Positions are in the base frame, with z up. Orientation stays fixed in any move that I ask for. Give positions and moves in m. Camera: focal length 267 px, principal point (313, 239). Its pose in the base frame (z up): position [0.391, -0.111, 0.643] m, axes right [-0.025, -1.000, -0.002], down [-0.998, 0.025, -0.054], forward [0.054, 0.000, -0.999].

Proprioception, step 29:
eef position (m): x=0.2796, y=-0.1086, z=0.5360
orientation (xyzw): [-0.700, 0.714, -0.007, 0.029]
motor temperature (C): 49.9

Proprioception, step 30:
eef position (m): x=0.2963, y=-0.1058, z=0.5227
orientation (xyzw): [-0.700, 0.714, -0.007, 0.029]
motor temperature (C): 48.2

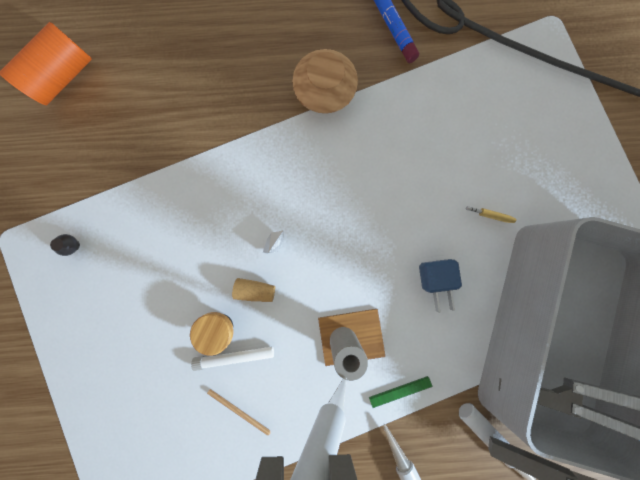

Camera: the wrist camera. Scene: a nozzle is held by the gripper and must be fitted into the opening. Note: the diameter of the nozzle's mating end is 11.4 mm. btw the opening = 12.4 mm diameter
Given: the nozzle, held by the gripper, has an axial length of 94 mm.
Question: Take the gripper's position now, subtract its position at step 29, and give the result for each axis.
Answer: x=0.0167, y=0.0028, z=-0.0133
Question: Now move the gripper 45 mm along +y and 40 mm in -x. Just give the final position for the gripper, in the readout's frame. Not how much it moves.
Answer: x=0.2563, y=-0.0608, z=0.5227
